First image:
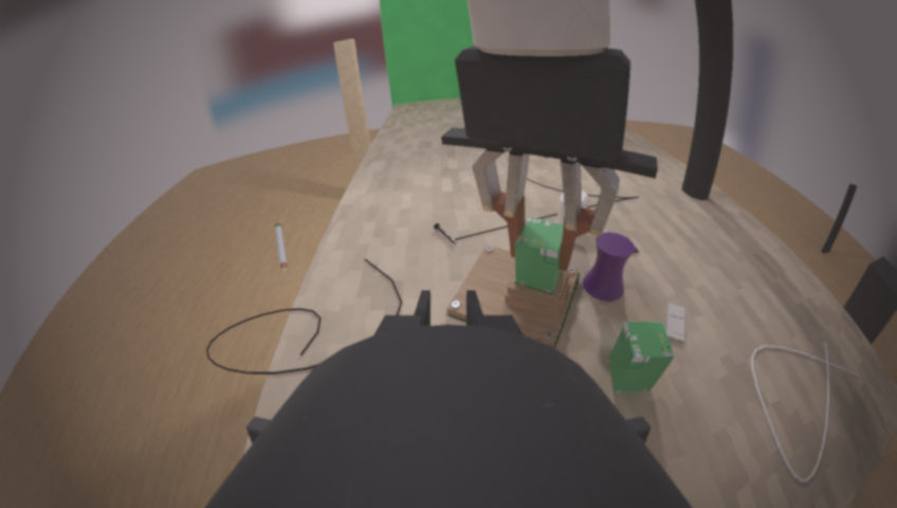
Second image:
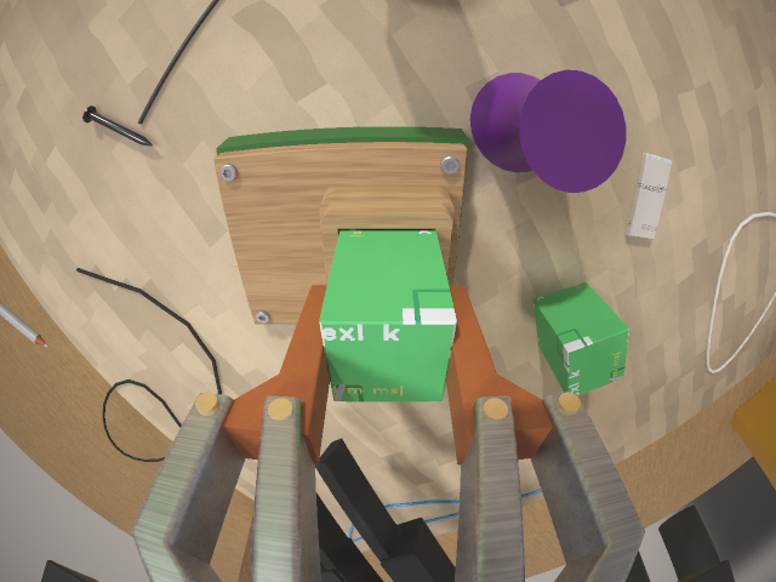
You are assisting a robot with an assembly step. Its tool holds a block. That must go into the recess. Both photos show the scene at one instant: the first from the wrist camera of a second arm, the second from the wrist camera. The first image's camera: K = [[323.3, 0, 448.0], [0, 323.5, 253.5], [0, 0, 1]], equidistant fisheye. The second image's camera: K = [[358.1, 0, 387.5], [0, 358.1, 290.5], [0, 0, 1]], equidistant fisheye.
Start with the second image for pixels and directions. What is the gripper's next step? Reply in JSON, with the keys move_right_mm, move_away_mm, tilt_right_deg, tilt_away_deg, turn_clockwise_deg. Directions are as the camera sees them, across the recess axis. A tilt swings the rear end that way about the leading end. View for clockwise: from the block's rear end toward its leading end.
{"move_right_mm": -0.3, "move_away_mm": 0.0, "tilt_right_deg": 0, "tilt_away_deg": 0, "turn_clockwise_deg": 0}
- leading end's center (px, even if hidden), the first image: (539, 274)
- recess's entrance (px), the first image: (539, 274)
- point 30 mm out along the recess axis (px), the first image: (541, 244)
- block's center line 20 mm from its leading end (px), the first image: (541, 255)
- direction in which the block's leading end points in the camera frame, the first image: [0.15, 0.71, 0.69]
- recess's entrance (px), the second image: (386, 269)
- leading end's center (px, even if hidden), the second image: (388, 269)
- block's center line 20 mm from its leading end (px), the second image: (388, 311)
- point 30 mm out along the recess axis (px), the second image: (387, 337)
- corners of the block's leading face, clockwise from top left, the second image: (341, 231), (434, 231), (428, 303), (347, 303)
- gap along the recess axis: 0 mm
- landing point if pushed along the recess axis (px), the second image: (387, 269)
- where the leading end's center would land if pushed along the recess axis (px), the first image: (539, 274)
